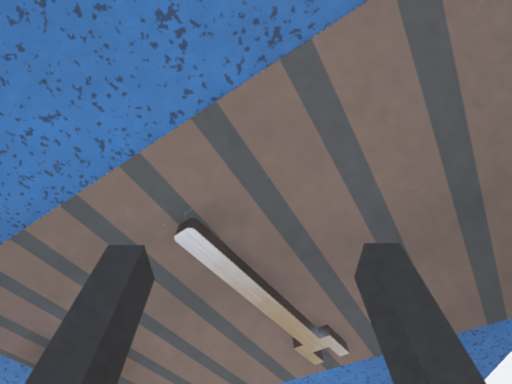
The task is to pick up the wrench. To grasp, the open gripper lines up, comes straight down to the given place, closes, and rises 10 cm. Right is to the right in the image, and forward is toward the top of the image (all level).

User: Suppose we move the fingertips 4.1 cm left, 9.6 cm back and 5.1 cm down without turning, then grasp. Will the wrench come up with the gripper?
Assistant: No

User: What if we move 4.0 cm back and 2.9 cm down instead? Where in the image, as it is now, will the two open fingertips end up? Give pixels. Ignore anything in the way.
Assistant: (181, 270) and (326, 269)

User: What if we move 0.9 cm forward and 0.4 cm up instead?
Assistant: (141, 251) and (367, 250)

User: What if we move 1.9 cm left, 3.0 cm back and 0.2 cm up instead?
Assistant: (120, 309) and (303, 308)

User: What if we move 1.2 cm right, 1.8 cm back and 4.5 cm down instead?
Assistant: (202, 221) and (346, 220)

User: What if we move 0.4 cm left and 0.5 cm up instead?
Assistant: (135, 270) and (351, 269)
